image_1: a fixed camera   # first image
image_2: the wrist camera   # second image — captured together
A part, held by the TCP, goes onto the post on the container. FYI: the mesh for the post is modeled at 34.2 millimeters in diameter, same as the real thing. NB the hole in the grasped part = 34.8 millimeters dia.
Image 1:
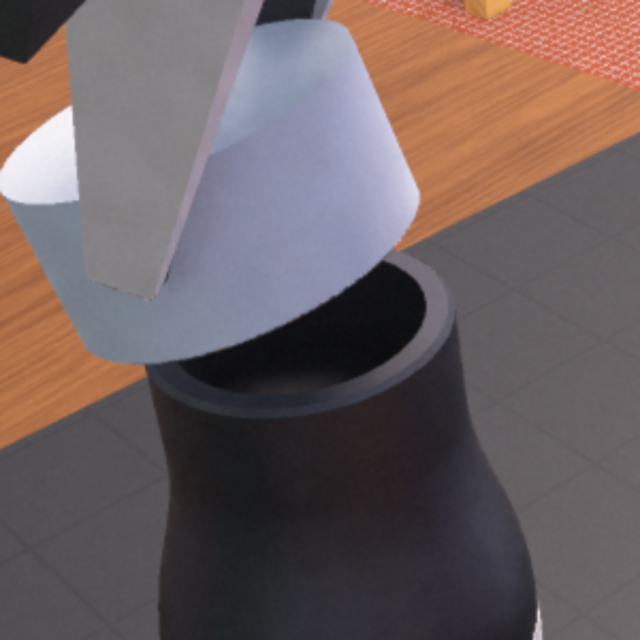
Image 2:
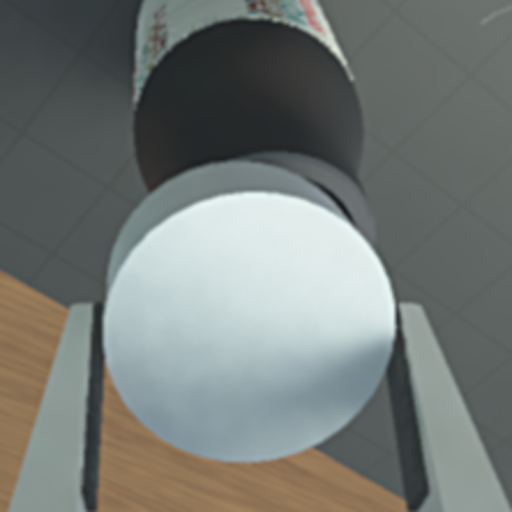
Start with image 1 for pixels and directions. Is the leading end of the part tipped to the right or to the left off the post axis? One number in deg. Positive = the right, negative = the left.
+14

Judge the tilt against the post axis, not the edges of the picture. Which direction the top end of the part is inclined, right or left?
It is inclined to the left.

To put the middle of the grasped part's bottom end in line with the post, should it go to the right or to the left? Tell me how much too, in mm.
Right, 3.8 mm

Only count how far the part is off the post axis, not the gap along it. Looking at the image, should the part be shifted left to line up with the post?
No

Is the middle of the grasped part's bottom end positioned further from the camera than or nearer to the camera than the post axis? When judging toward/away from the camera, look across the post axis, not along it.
Nearer

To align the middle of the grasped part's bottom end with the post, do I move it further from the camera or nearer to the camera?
Further

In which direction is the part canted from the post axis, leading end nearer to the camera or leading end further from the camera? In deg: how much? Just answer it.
Nearer, 8°
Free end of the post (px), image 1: (299,319)
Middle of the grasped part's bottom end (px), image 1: (251,260)
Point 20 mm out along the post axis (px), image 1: (271,160)
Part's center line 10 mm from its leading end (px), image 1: (211,178)
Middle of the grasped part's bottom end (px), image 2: (234,285)
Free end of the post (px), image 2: (268,250)
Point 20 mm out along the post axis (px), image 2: (283,328)
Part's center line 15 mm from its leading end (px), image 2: (246,324)
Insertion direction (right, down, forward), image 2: [-0.02, -0.57, 0.82]
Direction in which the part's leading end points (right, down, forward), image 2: [-0.04, -0.33, 0.94]
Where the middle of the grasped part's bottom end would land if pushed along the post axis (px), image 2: (229,243)
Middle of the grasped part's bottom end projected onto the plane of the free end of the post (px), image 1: (268,351)

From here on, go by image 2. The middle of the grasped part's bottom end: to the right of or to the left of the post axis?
Left

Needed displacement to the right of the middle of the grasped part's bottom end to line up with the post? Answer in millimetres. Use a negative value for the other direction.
+6.0
